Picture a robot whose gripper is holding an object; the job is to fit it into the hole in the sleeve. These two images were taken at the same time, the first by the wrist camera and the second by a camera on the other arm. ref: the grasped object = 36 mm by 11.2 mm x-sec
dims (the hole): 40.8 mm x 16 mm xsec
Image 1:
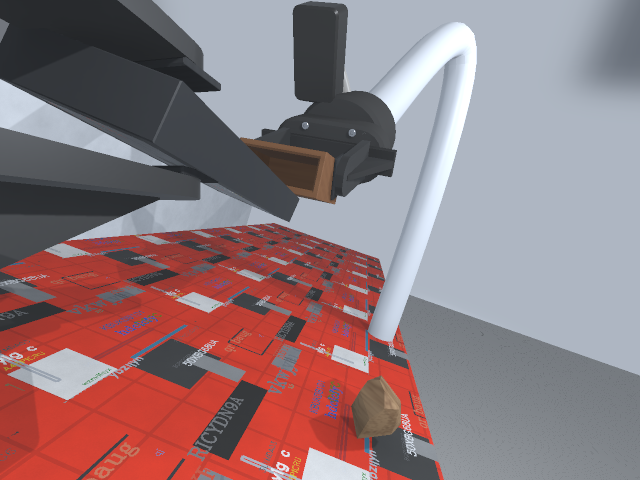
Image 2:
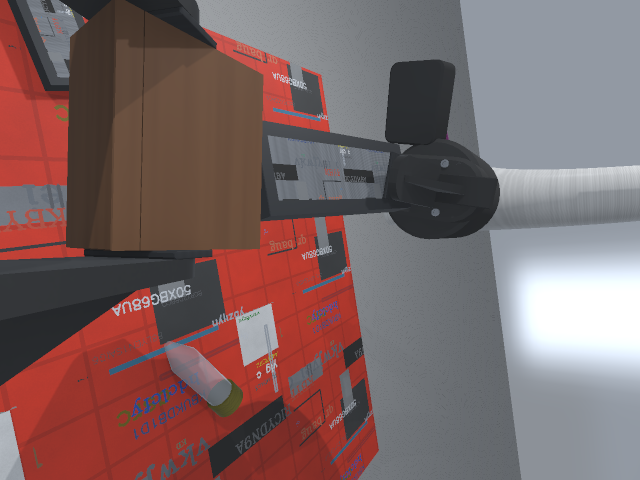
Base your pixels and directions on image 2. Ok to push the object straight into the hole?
No. Tilt the object's rear end 8 degrees toward the bottom of the picture and 6 degrees further from the camera, pivoting on its leading end. Roll it 10 degrees anticlockwise, as seen from its rear end. Shift the object 16.2 mm nearer to the camera. Then slide it straight in.
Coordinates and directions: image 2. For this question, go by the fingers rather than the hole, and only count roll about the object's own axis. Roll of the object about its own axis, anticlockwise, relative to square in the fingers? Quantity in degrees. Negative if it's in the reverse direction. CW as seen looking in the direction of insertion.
-21
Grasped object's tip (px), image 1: (258, 195)
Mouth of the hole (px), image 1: (277, 167)
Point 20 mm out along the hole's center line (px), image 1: (259, 159)
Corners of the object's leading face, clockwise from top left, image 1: (229, 169), (299, 199), (289, 222), (218, 191)
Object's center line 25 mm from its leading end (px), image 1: (237, 181)
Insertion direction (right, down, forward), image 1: [0.28, -0.03, 0.96]
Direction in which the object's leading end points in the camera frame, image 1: [0.14, 0.08, 0.99]
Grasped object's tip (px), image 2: (253, 171)
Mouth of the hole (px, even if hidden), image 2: (235, 166)
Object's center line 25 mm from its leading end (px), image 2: (302, 174)
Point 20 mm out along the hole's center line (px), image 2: (281, 177)
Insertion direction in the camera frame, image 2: [-0.60, -0.01, -0.80]
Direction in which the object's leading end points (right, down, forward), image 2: [-0.70, 0.10, -0.71]
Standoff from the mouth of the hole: 21.6 mm
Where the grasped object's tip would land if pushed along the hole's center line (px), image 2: (203, 160)
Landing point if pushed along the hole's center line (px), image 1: (277, 199)
